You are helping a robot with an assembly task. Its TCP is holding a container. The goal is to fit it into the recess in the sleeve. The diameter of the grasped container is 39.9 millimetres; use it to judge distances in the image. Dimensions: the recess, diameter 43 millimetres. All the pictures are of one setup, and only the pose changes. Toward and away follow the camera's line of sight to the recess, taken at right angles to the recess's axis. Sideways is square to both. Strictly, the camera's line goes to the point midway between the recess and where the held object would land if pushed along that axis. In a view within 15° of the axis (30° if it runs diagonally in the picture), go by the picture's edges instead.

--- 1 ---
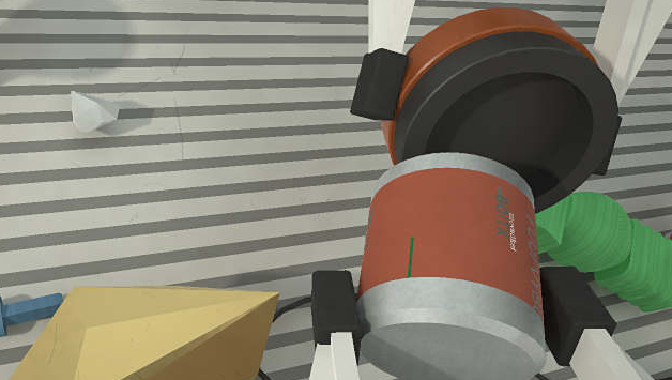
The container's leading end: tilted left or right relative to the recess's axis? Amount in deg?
Right, 20.0°
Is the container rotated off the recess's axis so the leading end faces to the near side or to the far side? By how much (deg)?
Near side, 5.4°
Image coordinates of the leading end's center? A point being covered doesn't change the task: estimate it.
(449, 198)
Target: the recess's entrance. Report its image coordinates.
(506, 147)
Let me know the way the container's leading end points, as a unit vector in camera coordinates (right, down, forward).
[0.23, -0.78, 0.59]

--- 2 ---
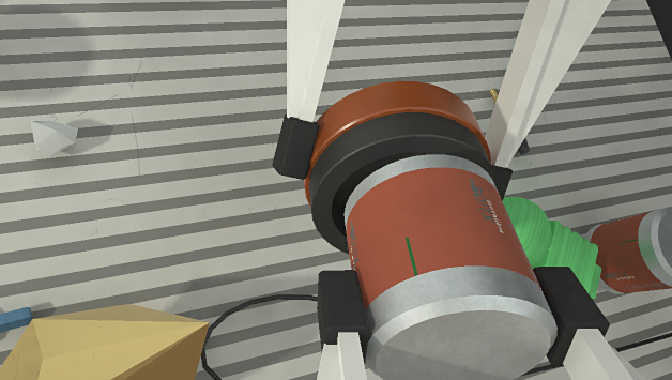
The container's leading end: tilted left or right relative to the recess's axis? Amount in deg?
0.0°
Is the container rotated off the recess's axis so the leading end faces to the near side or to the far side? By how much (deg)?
0.0°
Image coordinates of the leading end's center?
(417, 205)
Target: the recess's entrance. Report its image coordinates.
(402, 205)
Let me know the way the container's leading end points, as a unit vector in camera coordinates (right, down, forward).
[-0.01, -0.70, 0.71]

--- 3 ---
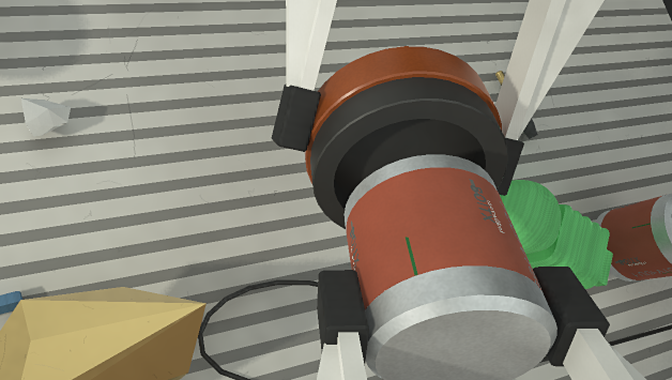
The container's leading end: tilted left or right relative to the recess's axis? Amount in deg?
0.0°
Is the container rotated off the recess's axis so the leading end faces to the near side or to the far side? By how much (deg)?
Far side, 0.1°
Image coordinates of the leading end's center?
(417, 205)
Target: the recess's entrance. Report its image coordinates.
(408, 178)
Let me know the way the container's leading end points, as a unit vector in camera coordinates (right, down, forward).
[-0.01, -0.70, 0.71]

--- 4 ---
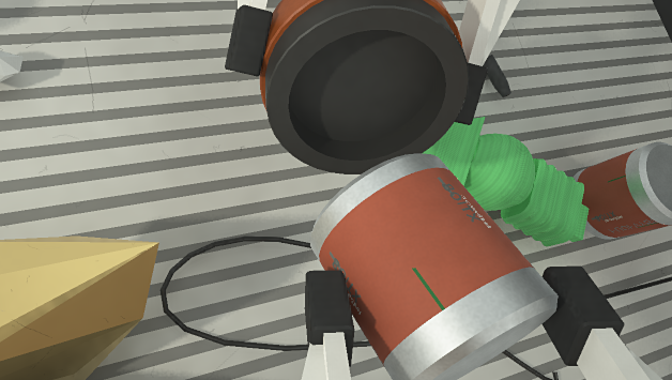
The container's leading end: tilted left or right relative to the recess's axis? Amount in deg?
Left, 19.9°
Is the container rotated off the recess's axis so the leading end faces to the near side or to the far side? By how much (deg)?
Near side, 18.2°
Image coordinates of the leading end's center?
(373, 202)
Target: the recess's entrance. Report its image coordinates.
(366, 101)
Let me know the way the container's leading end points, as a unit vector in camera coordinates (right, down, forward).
[-0.45, -0.73, 0.51]

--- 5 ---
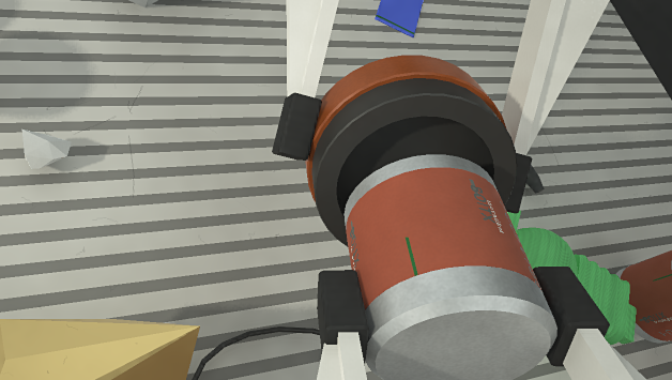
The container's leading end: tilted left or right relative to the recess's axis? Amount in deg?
Right, 4.2°
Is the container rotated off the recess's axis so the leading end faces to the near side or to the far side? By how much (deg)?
Near side, 10.0°
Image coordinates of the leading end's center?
(417, 205)
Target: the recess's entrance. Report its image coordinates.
(414, 186)
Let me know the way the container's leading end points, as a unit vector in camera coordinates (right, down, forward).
[-0.01, -0.70, 0.71]

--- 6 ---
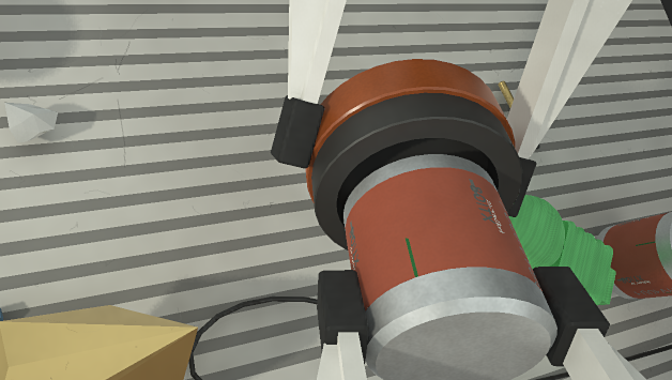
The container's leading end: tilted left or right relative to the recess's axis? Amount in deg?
Left, 0.2°
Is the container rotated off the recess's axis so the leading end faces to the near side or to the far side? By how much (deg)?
Near side, 0.7°
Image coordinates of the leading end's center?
(416, 204)
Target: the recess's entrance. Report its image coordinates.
(416, 199)
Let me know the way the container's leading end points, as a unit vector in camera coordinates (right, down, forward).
[-0.02, -0.71, 0.71]

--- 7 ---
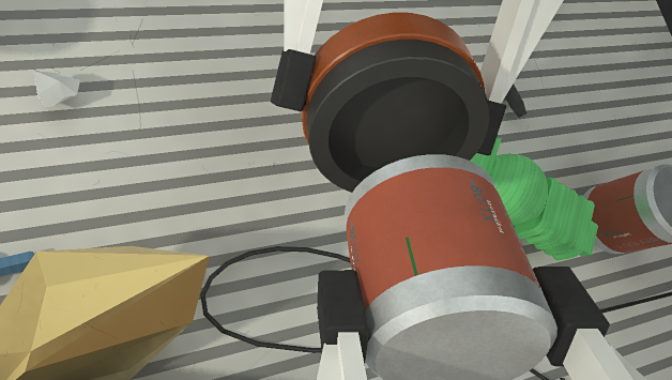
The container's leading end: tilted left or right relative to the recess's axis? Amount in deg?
0.0°
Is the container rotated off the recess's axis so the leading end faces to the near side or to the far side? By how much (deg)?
0.0°
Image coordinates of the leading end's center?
(417, 205)
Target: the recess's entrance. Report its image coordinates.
(397, 136)
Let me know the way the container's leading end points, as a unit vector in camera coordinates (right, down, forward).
[-0.01, -0.70, 0.71]
